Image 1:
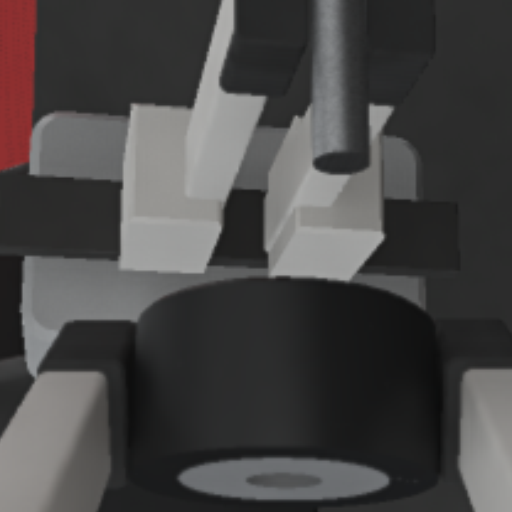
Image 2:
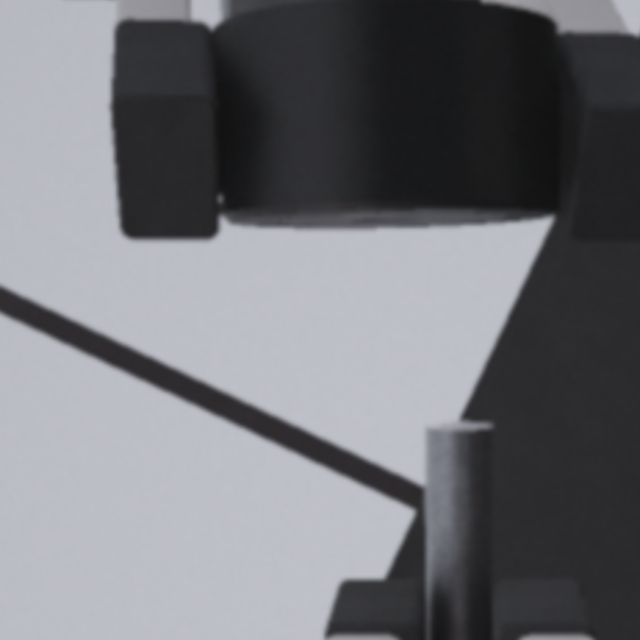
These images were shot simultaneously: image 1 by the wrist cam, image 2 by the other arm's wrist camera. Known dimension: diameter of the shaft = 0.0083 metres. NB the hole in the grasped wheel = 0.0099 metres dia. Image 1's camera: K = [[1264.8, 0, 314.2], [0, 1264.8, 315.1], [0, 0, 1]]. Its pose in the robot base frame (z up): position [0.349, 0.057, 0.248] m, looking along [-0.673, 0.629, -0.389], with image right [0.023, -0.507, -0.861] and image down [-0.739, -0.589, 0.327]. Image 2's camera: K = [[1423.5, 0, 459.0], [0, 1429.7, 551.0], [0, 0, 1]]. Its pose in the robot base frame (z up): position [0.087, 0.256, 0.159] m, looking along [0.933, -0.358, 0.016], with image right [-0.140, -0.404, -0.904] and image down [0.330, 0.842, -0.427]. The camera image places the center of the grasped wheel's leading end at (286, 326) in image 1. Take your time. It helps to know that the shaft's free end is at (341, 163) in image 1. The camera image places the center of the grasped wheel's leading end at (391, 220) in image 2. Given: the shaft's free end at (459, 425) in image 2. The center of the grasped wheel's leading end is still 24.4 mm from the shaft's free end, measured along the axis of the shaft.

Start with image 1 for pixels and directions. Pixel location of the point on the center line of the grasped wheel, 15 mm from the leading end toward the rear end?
(284, 434)

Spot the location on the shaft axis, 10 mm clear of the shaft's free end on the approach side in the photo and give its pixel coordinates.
(342, 229)

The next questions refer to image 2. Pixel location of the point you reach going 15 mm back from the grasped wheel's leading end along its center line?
(387, 88)

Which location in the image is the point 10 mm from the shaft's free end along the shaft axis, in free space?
(459, 342)

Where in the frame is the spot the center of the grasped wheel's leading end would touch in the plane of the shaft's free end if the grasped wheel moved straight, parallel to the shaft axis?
(393, 425)

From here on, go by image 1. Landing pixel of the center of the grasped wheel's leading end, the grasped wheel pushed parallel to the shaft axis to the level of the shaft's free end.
(285, 159)

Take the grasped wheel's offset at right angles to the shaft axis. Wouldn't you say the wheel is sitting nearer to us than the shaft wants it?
Yes

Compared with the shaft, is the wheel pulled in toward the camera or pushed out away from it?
Pulled in

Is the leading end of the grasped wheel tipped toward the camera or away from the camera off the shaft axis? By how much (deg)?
1.8 degrees away

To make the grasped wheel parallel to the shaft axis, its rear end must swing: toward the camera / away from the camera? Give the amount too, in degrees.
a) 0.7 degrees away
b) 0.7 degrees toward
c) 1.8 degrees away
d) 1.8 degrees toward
c

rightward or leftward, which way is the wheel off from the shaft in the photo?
leftward

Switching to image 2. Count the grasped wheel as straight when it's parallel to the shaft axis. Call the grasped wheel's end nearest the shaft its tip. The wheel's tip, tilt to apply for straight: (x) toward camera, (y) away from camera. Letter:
y
